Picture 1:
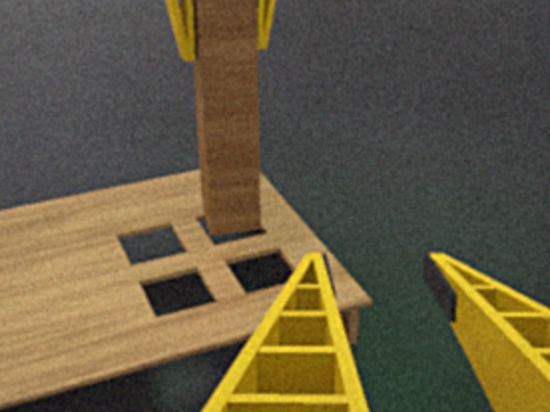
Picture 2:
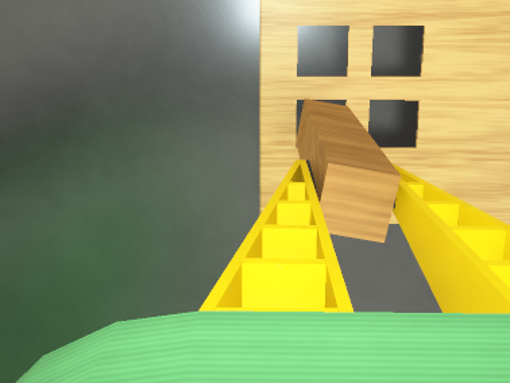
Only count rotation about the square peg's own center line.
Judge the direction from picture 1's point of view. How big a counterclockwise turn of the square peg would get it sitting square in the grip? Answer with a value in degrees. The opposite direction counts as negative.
10

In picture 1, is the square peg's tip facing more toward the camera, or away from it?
away

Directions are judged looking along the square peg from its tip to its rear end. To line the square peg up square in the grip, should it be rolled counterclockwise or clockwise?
clockwise

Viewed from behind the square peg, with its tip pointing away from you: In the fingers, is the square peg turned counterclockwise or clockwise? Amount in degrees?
10° clockwise
